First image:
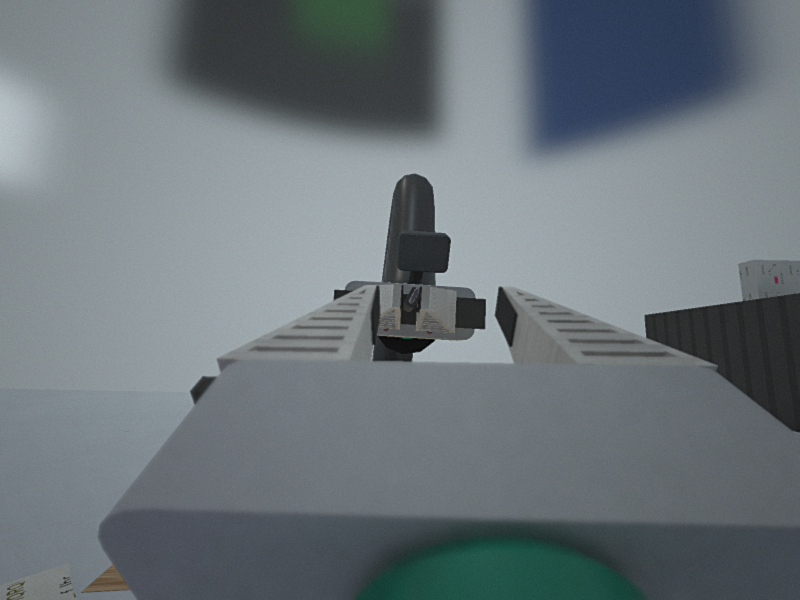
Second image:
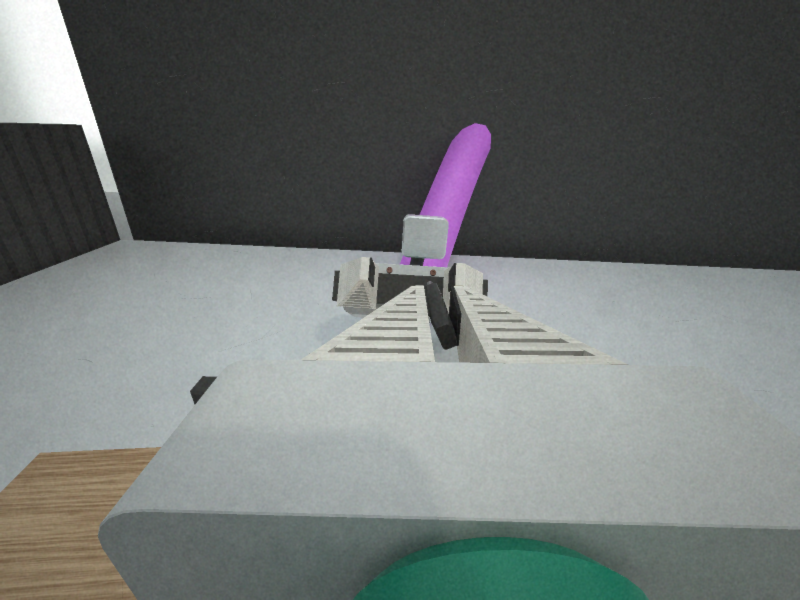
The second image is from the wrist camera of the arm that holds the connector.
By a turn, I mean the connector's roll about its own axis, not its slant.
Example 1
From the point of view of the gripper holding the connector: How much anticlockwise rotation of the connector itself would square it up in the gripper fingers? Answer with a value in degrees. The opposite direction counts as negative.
-24

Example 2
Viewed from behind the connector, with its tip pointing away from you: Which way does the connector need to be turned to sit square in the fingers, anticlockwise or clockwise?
clockwise

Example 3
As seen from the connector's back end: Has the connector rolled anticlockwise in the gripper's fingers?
yes
